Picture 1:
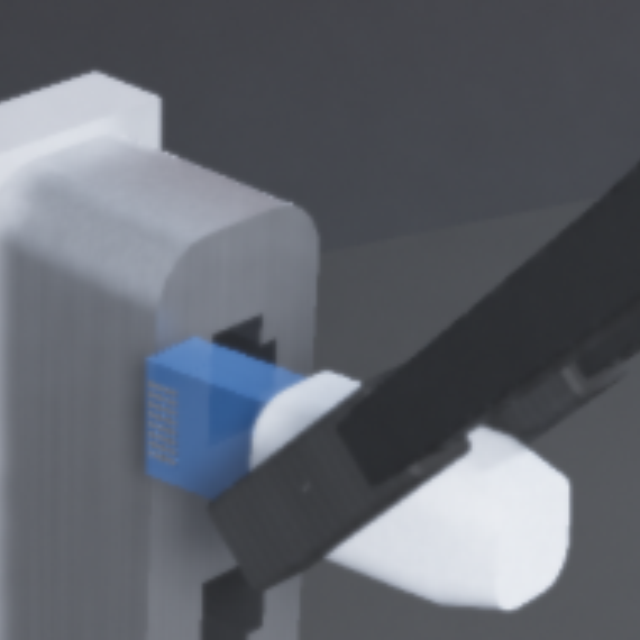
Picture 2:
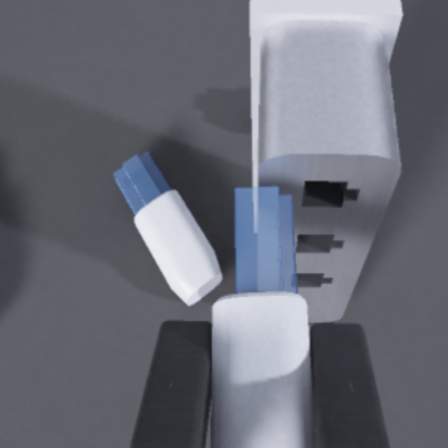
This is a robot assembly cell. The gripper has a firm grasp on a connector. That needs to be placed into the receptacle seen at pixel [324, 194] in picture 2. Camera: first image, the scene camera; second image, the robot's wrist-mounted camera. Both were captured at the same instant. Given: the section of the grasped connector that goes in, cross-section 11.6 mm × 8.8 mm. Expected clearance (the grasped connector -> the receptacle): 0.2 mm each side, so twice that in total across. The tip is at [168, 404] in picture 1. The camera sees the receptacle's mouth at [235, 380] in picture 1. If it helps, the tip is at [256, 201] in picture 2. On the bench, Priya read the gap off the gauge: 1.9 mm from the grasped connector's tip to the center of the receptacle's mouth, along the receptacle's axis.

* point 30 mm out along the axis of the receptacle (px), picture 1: [478, 492]
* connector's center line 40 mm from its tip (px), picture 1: [519, 536]
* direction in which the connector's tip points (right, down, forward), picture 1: [-0.79, -0.30, 0.54]
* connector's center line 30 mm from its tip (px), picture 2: [263, 436]
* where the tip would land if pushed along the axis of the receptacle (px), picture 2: [257, 189]
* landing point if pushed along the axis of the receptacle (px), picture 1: [153, 397]

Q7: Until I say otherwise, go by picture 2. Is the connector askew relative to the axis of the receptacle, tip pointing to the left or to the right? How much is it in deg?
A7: left, 3 degrees

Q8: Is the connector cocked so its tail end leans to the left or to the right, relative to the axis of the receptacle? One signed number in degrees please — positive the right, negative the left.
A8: 3

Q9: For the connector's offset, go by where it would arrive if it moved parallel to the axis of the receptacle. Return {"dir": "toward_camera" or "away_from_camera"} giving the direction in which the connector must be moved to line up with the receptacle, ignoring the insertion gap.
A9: {"dir": "away_from_camera"}

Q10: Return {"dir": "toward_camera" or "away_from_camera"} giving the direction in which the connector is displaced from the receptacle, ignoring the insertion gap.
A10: {"dir": "toward_camera"}

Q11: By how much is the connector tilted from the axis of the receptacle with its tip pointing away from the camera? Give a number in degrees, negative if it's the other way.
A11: 2

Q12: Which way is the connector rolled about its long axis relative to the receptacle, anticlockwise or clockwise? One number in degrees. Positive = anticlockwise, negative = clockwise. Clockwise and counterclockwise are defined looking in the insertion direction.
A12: 0

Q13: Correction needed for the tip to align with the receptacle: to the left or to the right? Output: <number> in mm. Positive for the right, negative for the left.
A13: 10.9

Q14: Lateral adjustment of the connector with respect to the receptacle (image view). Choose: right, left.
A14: Right
